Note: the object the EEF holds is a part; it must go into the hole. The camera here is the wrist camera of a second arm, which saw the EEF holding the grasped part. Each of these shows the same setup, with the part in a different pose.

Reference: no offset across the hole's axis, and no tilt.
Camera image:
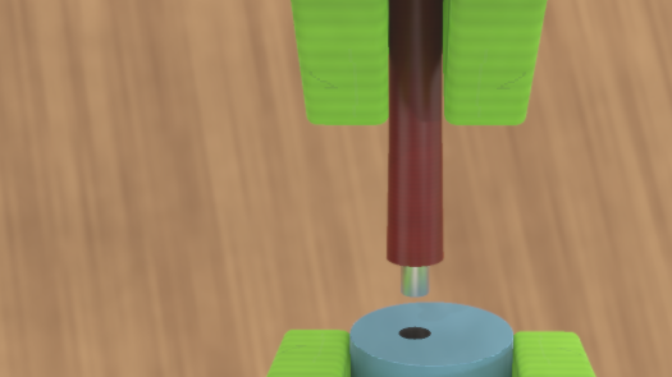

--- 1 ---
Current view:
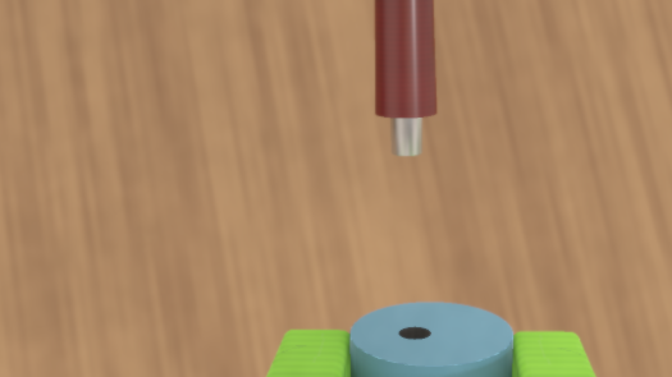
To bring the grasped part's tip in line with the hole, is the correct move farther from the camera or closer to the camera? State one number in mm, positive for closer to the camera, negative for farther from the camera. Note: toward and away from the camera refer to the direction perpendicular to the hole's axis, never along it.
-3.2
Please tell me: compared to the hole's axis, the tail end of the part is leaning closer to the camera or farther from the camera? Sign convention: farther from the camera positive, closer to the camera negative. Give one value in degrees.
1.4
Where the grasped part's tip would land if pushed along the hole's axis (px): (406,342)

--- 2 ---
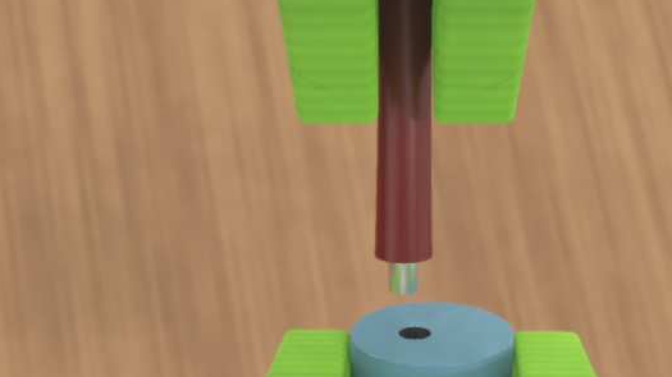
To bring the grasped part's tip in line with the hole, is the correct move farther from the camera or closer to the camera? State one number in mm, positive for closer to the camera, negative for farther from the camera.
-0.5
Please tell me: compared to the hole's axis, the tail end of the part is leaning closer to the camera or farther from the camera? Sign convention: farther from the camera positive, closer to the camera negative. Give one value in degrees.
1.9
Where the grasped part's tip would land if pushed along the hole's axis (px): (403,334)

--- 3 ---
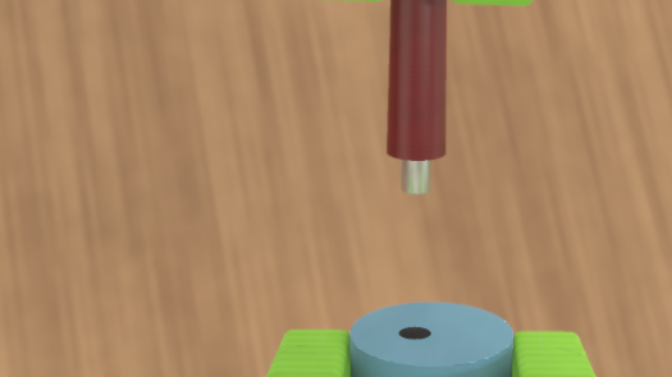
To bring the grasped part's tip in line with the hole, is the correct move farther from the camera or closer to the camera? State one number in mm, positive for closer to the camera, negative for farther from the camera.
0.3
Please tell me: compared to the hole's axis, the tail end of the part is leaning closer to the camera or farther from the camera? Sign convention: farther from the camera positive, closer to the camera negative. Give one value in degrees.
-2.9
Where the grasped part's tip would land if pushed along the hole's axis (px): (415,332)

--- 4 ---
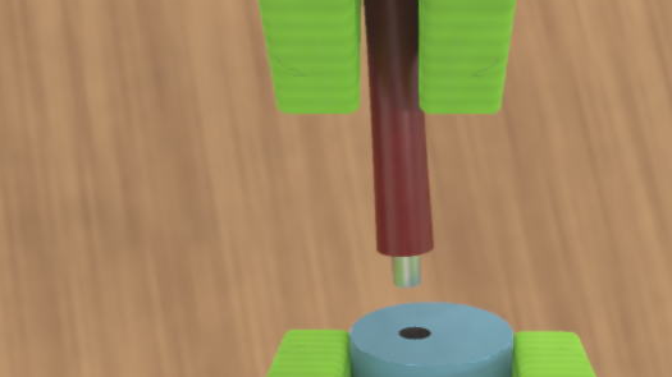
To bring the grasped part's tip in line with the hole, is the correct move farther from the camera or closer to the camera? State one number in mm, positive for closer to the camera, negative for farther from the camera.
-0.1
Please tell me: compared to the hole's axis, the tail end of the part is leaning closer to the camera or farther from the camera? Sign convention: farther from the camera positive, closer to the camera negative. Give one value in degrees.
0.0
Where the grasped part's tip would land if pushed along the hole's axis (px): (407,333)

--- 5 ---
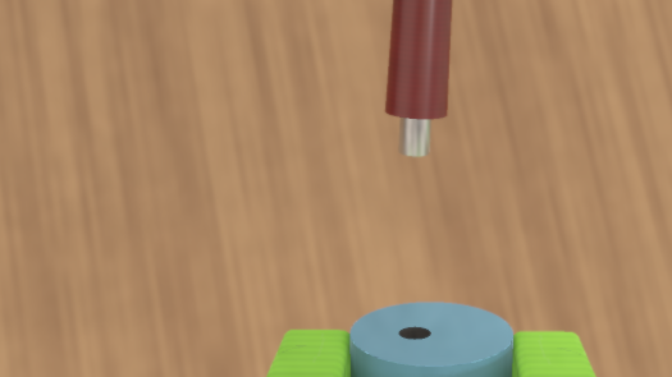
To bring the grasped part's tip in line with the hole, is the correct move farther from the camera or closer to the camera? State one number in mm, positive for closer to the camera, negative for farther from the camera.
-3.6
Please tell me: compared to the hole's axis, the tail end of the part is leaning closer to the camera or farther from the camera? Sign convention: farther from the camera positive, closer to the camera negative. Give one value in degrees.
0.1
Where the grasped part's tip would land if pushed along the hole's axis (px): (413,343)

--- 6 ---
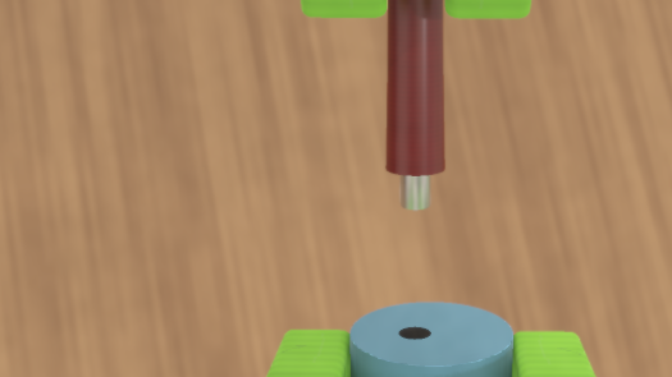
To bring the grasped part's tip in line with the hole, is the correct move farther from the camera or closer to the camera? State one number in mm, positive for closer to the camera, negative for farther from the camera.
0.0
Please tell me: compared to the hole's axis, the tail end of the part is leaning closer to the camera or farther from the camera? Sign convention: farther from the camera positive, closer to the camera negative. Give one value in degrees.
0.0
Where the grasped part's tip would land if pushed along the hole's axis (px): (415,333)

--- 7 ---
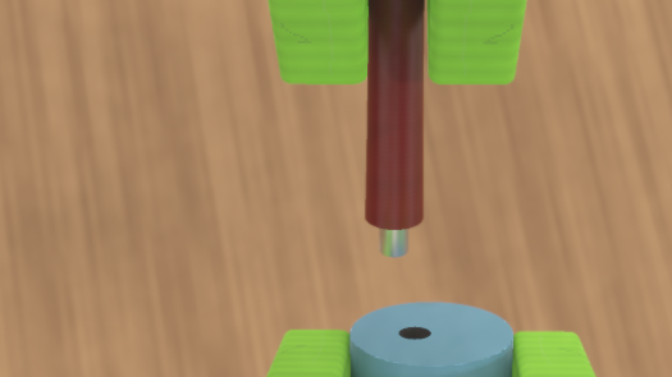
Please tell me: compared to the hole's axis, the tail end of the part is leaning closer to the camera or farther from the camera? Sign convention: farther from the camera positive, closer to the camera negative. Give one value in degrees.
-9.3
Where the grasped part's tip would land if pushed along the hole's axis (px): (394,333)
